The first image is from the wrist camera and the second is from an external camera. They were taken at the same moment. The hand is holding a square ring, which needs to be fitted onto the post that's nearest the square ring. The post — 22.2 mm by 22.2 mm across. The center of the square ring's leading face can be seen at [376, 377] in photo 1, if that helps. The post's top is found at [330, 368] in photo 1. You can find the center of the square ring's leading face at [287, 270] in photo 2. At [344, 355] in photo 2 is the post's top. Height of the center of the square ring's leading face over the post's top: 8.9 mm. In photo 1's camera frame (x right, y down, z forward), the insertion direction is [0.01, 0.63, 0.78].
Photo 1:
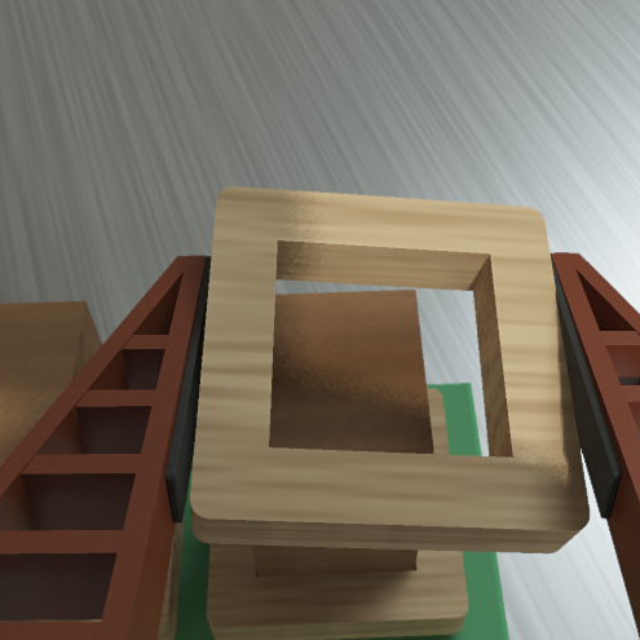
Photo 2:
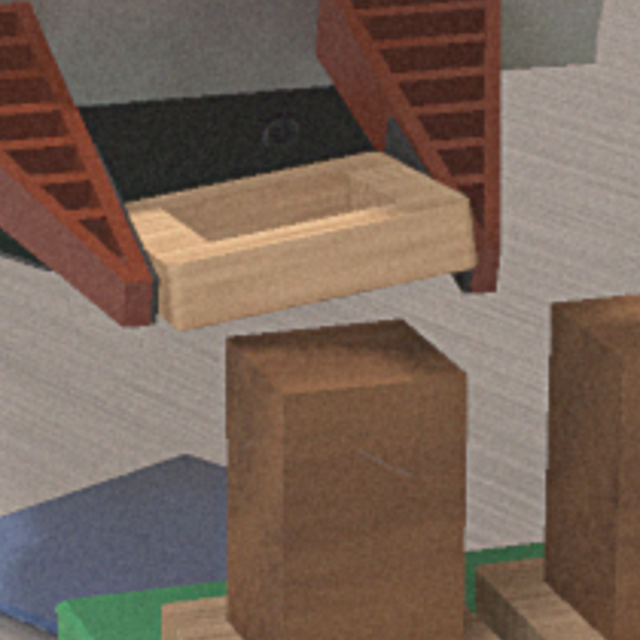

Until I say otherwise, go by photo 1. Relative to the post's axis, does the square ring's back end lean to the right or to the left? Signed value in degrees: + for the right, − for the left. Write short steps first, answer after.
Lower end at [376, 377]
10 mm back along its center line: [392, 332]
If it were straight, that would be at [379, 323]
The difference has a component of 12.7 px to the right
At about 10.31 px/mm, that's 12.7 / 10.31 = 1.2 mm
Its back end leans asin(1.2 / 10) = 7° that way, so its lower end points to the left
Final answer: 7

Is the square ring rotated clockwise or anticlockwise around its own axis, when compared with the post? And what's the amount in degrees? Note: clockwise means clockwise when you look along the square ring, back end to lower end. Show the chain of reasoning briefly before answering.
Across its lower end, its midline runs from [205, 368] to [542, 385]
Matched to the post, that would run from [204, 373] to [541, 380]
So it's rolled about 2° clockwise
Final answer: Clockwise, 2°

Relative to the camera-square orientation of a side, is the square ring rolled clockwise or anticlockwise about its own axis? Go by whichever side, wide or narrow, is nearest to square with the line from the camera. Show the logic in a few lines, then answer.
Across its lower end, its midline runs from [205, 368] to [542, 385]
Square to the camera, that would run from [218, 320] to [540, 435]
So it's rolled about 19° anticlockwise
Final answer: Anticlockwise

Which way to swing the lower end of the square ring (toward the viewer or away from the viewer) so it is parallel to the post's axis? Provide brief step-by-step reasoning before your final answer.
Lower end at [376, 377]
10 mm back along its center line: [392, 332]
If it were straight, that would be at [379, 323]
The difference has a component of 8.0 px toward the viewer
At about 8.53 px/mm, that's 8.0 / 8.53 = 0.9 mm
Its back end leans asin(0.9 / 10) = 5° that way, so its lower end points away from the viewer
Final answer: Toward

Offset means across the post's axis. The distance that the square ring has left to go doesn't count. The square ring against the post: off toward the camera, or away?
toward the camera

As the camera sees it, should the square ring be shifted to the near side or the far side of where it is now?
the far side
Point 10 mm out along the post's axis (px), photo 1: [329, 319]
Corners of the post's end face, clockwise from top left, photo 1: [238, 295], [415, 289], [434, 450], [232, 458]
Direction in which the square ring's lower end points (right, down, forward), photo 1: [-0.12, 0.55, 0.83]
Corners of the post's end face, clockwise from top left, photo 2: [225, 336], [402, 318], [468, 374], [284, 394]
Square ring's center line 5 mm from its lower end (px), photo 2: [281, 228]
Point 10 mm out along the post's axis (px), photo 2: [345, 273]
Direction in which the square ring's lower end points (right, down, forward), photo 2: [0.16, 0.94, 0.29]
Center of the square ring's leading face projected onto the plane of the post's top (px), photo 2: [287, 342]
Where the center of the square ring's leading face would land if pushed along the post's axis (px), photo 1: [374, 418]

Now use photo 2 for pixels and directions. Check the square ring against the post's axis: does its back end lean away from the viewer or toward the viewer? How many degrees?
Away, 3°

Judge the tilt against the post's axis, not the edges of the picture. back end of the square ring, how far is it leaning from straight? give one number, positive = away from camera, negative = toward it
+3°

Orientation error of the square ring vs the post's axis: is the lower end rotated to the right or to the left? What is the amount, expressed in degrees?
Right, 8°

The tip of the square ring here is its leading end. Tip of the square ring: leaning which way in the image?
Right
